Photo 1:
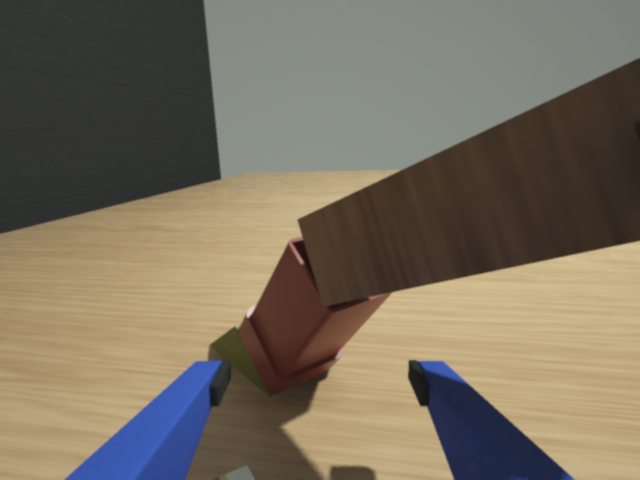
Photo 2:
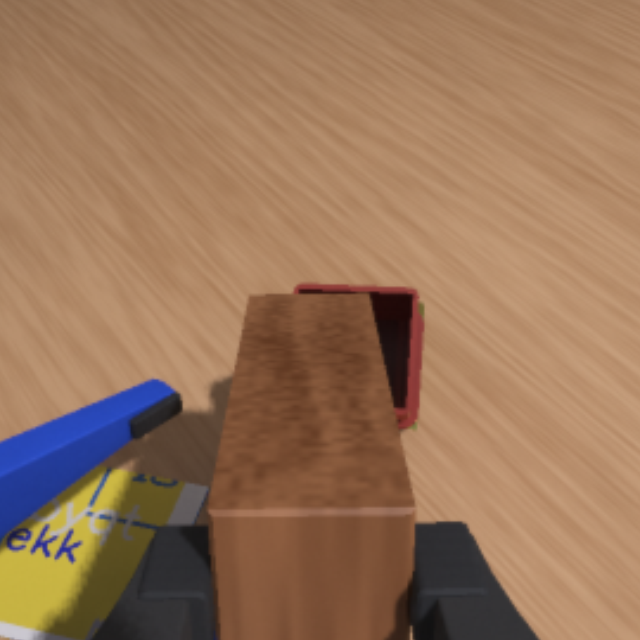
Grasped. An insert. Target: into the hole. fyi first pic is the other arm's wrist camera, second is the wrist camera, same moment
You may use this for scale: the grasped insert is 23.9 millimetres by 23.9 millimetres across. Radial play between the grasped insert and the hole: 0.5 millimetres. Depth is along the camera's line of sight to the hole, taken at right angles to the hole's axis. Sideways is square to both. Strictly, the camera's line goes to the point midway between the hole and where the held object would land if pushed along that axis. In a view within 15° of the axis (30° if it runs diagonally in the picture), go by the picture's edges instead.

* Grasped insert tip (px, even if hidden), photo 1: [339, 254]
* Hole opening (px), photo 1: [342, 265]
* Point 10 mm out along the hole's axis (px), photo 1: [356, 245]
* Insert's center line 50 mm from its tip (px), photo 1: [510, 198]
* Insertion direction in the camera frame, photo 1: [-0.37, 0.61, 0.70]
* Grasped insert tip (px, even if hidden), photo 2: [309, 349]
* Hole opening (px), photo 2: [352, 348]
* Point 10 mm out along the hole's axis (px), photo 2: [349, 343]
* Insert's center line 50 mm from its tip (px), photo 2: [310, 459]
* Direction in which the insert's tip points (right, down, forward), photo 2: [0.00, -0.45, 0.90]
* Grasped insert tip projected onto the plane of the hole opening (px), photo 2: [314, 354]
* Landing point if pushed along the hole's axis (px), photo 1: [325, 275]
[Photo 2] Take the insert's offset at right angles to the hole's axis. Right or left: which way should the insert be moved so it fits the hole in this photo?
right
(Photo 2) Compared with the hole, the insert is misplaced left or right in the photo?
Left
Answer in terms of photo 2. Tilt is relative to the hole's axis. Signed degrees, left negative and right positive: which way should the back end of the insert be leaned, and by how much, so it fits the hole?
-6°
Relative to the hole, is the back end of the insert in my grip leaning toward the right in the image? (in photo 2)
Yes
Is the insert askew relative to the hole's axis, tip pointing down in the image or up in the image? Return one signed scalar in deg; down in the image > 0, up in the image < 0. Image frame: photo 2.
-26
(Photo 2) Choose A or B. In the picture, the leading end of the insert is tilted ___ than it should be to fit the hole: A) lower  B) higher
B
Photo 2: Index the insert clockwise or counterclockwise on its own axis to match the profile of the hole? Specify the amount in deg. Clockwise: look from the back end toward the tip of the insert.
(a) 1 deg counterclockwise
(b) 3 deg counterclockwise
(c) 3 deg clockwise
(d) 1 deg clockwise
c
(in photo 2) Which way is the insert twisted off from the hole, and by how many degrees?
Counterclockwise, 3°
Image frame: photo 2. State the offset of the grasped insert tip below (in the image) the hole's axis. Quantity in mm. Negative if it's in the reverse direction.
+1
